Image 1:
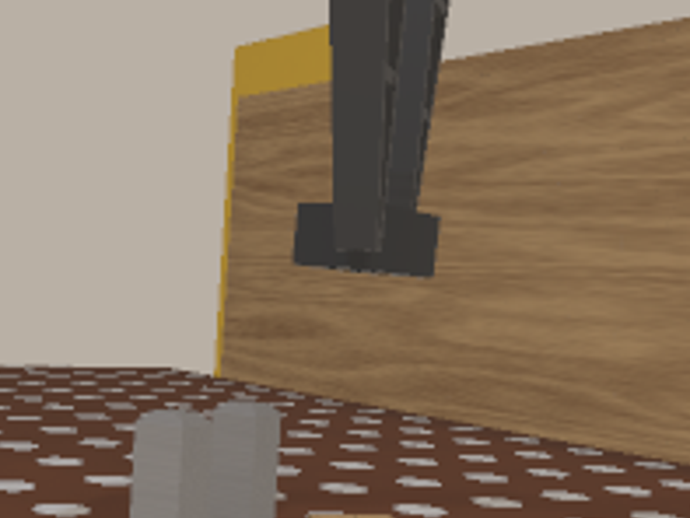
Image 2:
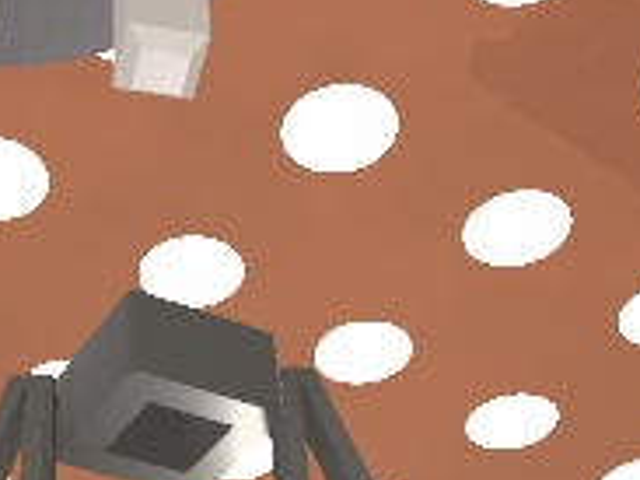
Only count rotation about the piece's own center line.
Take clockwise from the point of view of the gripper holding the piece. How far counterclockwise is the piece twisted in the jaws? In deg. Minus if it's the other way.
-30
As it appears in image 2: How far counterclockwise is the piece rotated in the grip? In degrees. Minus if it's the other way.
-30
